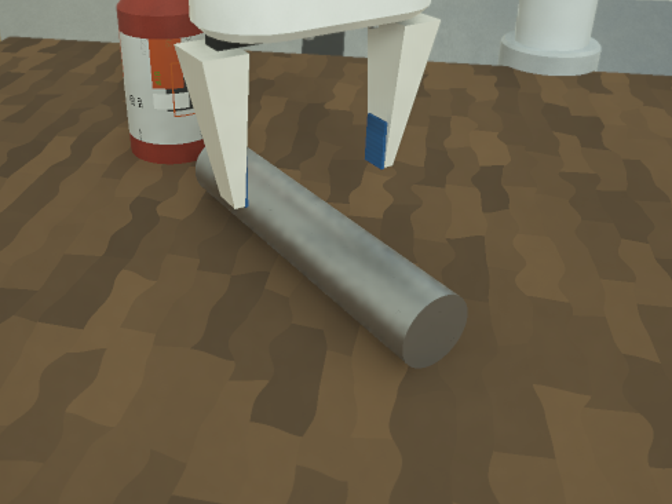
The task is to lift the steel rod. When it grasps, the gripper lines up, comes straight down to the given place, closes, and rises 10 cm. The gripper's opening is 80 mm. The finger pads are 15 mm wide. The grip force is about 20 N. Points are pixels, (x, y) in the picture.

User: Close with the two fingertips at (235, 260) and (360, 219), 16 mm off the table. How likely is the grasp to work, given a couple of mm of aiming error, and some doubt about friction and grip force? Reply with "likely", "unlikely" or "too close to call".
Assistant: too close to call
